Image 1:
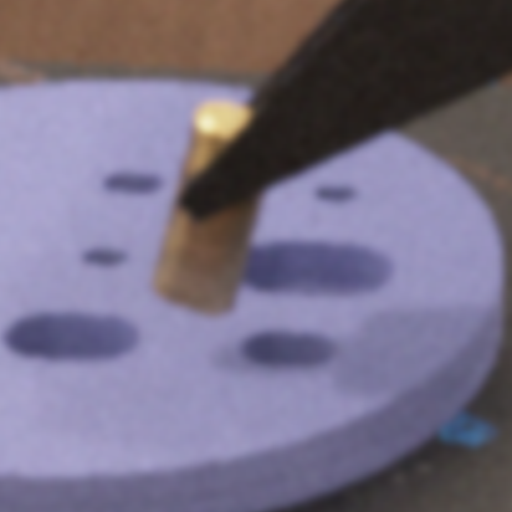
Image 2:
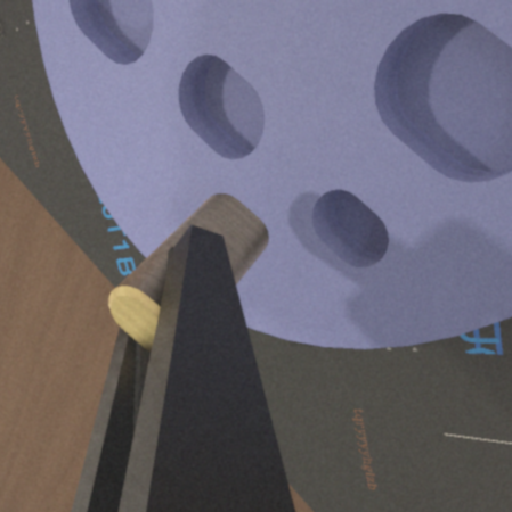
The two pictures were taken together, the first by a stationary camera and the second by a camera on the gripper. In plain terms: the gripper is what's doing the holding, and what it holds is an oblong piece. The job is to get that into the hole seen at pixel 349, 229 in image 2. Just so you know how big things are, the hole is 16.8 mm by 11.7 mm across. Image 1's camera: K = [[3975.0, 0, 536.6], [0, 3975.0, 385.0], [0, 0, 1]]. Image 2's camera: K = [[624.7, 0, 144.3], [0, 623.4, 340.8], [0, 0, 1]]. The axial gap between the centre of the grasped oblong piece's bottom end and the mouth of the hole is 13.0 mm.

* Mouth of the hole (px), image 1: (288, 348)
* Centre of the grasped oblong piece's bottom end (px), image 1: (191, 298)
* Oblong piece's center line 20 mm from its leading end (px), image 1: (218, 199)
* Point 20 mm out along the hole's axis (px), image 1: (285, 244)
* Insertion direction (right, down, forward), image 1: [-0.01, 0.86, 0.50]
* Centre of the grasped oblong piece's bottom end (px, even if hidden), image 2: (237, 222)
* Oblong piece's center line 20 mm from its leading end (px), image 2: (189, 275)
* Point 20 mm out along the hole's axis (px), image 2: (291, 259)
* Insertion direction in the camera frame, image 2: [0.69, -0.37, 0.62]
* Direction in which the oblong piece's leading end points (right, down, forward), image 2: [0.51, -0.58, 0.64]
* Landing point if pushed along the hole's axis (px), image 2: (275, 206)
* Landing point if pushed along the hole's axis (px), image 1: (194, 366)

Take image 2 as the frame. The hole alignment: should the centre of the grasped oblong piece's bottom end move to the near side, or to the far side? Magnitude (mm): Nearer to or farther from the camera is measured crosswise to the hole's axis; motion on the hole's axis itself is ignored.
Near side, 13.2 mm

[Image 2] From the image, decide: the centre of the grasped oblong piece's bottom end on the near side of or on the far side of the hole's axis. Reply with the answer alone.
Far side

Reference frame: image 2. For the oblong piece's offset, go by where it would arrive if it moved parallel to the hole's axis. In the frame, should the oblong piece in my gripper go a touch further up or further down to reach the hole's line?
down

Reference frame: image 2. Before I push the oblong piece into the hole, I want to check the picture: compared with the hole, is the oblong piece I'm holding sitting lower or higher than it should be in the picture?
higher

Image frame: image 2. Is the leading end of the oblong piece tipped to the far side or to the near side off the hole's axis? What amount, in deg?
Far side, 5 degrees

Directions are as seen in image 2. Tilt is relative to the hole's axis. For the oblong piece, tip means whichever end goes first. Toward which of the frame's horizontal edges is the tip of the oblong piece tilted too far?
Toward the top edge

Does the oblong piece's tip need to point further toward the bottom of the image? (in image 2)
Yes

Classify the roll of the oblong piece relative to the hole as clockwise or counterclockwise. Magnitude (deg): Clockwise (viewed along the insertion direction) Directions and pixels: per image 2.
Clockwise, 7 degrees

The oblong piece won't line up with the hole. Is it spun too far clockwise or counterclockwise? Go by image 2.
It's spun 7° too far clockwise.
